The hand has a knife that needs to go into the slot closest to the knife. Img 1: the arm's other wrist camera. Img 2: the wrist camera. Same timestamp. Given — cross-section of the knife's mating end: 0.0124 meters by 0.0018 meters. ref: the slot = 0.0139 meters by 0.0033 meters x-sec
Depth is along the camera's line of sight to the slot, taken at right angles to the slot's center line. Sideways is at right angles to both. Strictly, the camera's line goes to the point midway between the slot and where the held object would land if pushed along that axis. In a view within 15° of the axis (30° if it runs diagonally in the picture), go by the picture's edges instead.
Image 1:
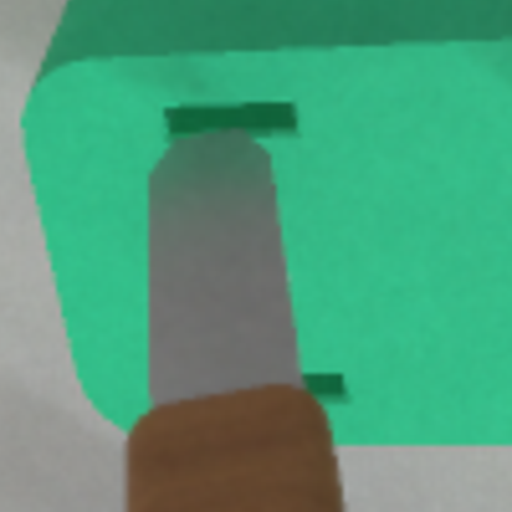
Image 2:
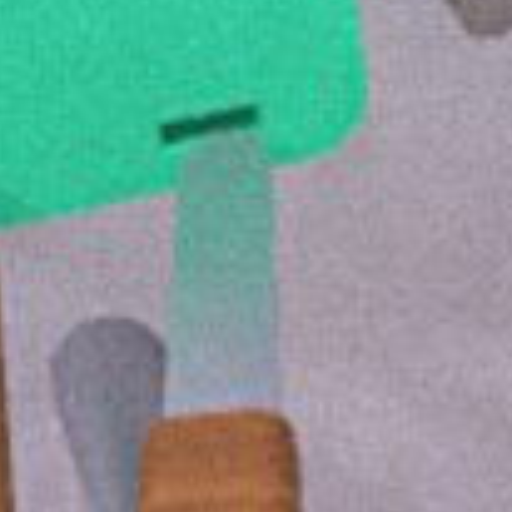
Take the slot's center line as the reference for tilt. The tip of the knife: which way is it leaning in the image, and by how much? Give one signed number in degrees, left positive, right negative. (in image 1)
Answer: 8°
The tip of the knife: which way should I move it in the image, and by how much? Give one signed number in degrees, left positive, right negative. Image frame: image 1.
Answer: -8°
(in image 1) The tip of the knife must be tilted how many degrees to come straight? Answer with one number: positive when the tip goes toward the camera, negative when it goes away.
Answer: +14°
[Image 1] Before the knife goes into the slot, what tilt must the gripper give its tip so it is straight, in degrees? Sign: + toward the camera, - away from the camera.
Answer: +14°
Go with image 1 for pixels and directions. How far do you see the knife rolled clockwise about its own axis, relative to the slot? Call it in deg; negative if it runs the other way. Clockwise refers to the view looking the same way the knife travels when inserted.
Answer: -2
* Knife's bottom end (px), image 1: (207, 137)
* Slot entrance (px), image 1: (229, 120)
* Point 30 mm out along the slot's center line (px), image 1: (179, 318)
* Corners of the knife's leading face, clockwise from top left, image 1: (173, 139), (240, 127), (241, 135), (175, 147)
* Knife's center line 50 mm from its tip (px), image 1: (228, 412)
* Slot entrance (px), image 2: (210, 127)
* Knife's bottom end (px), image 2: (227, 133)
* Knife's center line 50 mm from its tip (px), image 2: (222, 404)
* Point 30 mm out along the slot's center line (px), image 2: (254, 226)
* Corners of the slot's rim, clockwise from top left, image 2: (160, 127), (257, 105), (260, 126), (164, 148)
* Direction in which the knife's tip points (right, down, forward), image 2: [0.06, -0.48, 0.88]
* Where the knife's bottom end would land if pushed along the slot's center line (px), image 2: (223, 125)
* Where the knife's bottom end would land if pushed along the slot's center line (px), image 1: (212, 120)
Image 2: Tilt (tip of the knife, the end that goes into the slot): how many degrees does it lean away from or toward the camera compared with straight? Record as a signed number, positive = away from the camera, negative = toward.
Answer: -7°
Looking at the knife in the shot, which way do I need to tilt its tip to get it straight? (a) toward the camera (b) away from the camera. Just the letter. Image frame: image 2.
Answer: b
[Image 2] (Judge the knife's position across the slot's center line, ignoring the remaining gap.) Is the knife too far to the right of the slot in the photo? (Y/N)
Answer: Y
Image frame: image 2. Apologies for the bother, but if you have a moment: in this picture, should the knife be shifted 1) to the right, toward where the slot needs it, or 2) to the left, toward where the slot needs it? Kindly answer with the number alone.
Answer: 2
